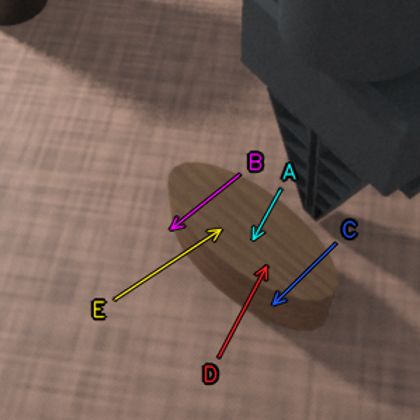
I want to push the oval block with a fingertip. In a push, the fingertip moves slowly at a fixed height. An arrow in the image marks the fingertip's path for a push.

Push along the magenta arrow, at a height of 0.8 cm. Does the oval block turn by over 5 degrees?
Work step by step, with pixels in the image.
The push goes from [239, 174] to [171, 228].
In the image, it goes mostly left.
The center of mass is at [248, 245]. Projected to the push's height, it's at [247, 254].
The push's line passes above the center of mass.
Pushing left, above the center of mass, turns it counterclockwise.
Answer: Yes.
